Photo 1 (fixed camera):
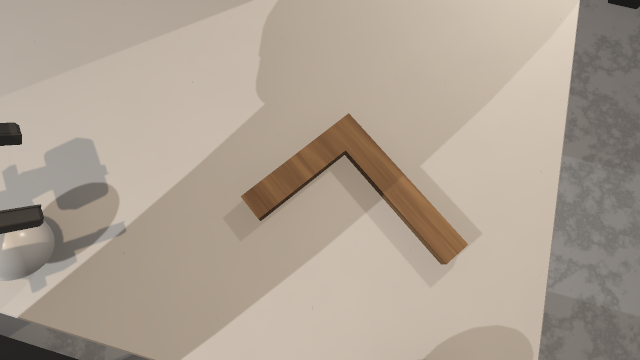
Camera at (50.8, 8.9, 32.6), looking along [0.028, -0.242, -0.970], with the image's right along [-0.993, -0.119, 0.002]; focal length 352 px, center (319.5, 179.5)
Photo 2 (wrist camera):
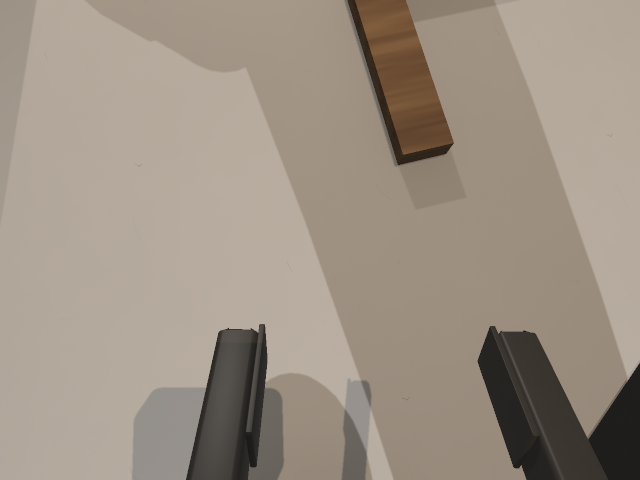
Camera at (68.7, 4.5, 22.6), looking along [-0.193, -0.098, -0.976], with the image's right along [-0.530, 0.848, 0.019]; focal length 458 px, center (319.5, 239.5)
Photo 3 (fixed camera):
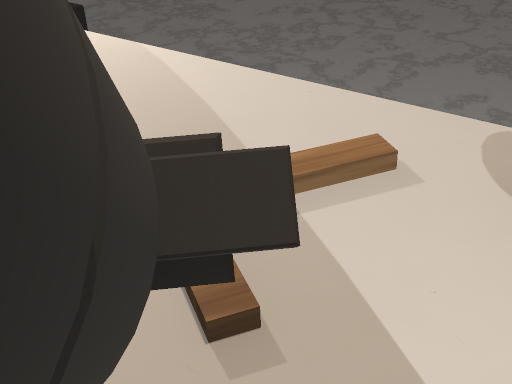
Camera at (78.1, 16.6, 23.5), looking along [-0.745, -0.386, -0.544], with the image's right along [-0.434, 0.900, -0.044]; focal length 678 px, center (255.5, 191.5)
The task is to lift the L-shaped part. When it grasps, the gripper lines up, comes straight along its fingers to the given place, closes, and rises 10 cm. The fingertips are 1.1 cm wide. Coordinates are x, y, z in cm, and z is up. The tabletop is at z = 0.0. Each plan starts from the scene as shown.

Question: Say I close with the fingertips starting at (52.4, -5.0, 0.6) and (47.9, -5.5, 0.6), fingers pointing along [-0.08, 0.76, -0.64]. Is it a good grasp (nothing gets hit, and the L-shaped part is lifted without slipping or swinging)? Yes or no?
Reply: No

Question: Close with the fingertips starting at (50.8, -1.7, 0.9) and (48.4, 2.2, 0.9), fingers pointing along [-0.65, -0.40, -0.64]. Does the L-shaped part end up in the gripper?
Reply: No

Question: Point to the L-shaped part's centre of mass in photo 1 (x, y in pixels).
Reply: (354, 181)
